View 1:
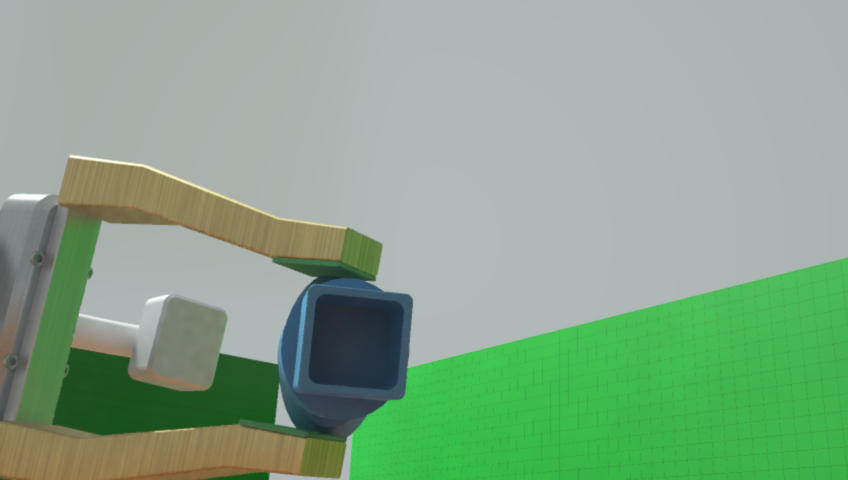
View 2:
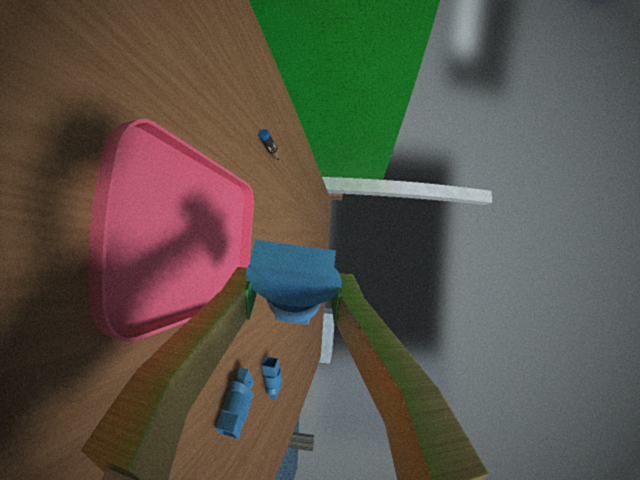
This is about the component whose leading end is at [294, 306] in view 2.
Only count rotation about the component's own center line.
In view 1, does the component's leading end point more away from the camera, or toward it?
toward
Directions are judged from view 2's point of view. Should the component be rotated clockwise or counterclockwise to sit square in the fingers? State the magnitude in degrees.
5 deg counterclockwise
